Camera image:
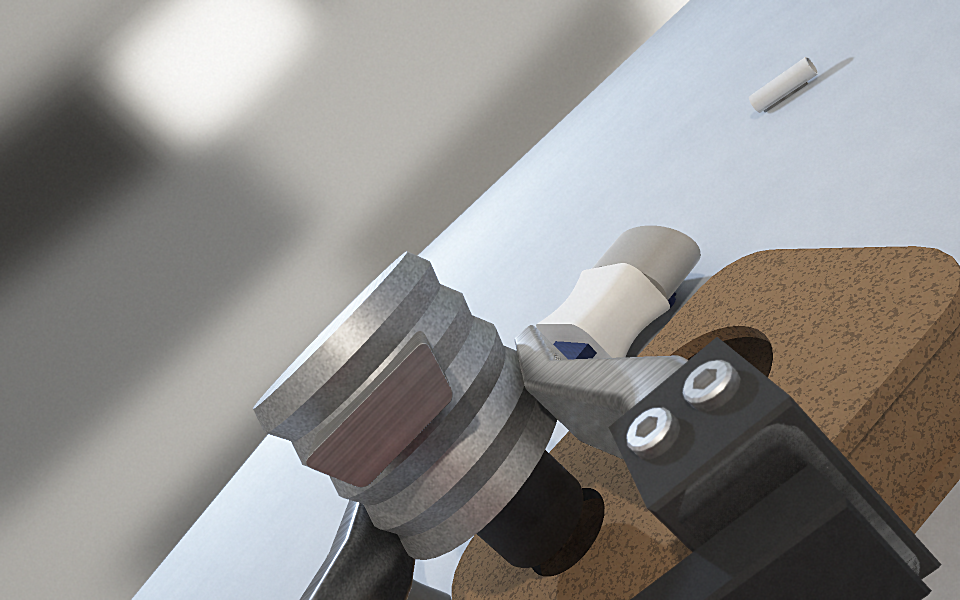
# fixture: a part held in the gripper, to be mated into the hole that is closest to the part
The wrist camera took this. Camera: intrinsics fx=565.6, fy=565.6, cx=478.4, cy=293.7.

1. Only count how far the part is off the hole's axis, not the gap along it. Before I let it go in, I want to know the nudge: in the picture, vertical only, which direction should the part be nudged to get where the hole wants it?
Up

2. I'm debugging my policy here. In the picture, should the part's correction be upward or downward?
Upward

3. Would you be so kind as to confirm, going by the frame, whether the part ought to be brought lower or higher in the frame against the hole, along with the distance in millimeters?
Higher, 2 mm

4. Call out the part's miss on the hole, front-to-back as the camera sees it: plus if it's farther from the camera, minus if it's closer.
-6 mm
